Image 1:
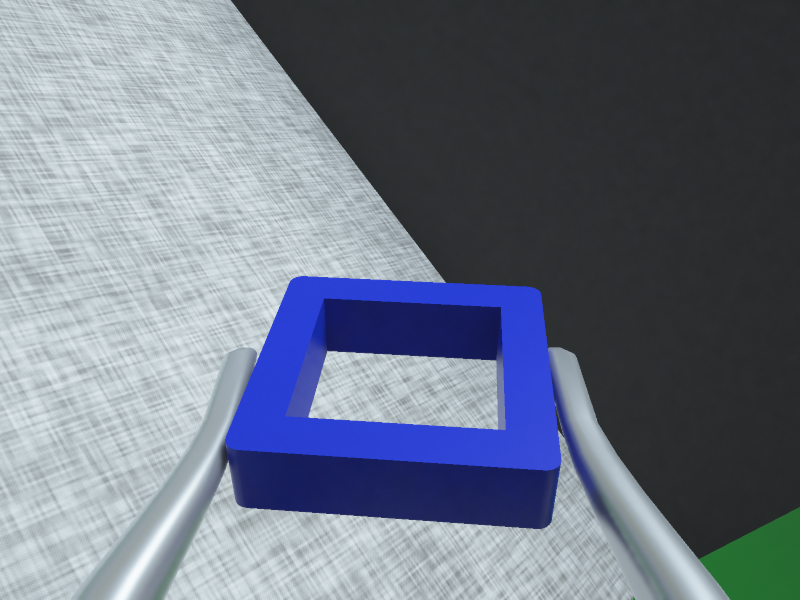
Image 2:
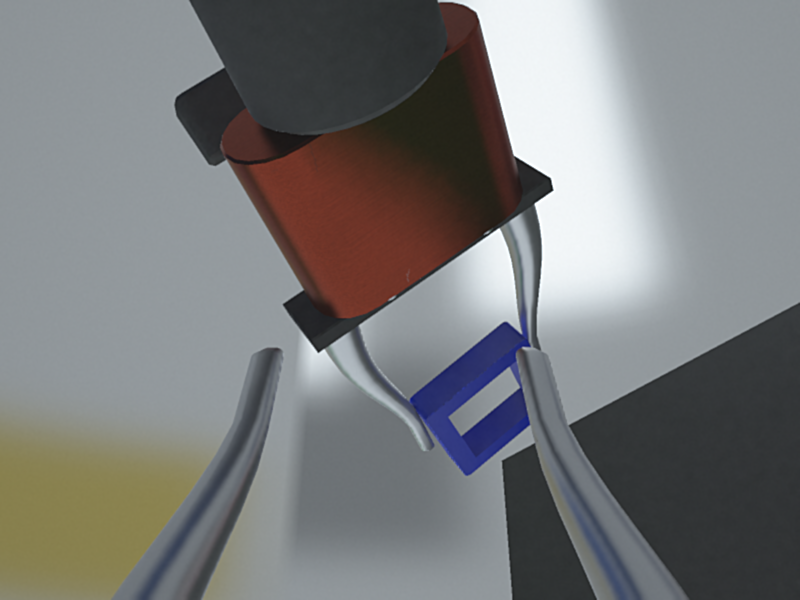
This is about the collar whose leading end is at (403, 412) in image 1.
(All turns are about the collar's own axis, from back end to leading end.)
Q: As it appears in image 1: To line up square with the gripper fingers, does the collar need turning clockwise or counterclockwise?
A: Counterclockwise
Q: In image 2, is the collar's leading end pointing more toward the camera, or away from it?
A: Toward
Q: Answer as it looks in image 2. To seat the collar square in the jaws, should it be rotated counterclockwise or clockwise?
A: Clockwise
